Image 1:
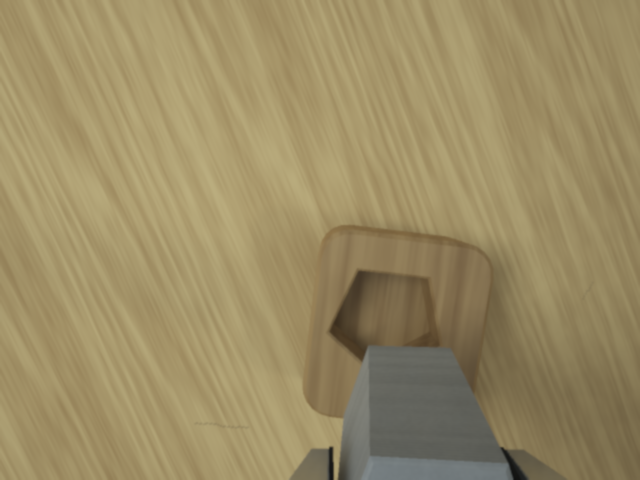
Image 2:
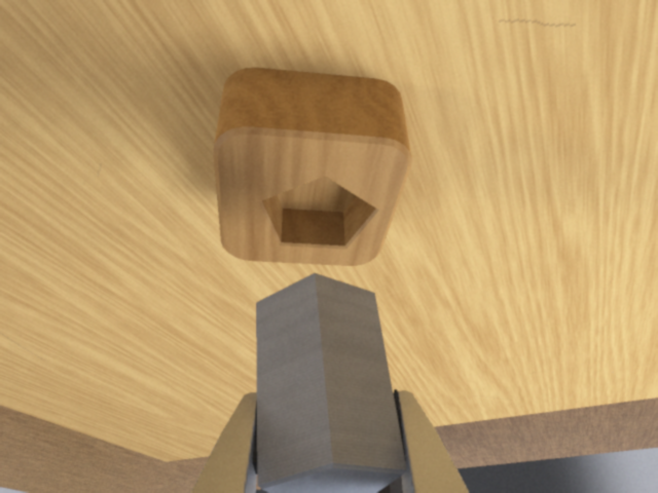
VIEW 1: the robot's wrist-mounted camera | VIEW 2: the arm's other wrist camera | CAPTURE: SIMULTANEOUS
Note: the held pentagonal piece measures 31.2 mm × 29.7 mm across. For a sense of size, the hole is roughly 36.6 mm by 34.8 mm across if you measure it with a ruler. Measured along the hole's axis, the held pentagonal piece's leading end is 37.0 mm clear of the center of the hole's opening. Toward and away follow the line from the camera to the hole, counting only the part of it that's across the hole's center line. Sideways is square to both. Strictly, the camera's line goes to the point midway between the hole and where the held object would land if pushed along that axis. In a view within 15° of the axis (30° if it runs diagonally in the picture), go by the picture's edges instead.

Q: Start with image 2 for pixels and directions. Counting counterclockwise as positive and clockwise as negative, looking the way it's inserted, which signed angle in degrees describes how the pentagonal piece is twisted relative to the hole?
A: 7°
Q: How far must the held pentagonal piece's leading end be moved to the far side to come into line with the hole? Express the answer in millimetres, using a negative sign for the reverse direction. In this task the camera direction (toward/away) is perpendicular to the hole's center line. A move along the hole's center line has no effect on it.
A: 8
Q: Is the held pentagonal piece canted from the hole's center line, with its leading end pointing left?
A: yes
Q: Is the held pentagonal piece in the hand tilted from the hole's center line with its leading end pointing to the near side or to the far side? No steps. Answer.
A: far side
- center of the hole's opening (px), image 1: x=387, y=321
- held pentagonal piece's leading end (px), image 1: x=407, y=397
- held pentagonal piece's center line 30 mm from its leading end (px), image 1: x=422, y=476
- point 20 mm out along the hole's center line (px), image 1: x=395, y=341
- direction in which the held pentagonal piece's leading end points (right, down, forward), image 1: [0.10, -0.15, 0.98]
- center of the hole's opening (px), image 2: x=317, y=218
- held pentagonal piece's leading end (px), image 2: x=316, y=305
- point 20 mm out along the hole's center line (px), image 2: x=318, y=269
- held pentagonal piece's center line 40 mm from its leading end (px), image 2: x=330, y=459
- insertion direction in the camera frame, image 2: [-0.02, -0.81, 0.58]
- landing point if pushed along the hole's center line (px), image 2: x=315, y=201
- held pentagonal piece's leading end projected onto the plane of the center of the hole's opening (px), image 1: x=388, y=347
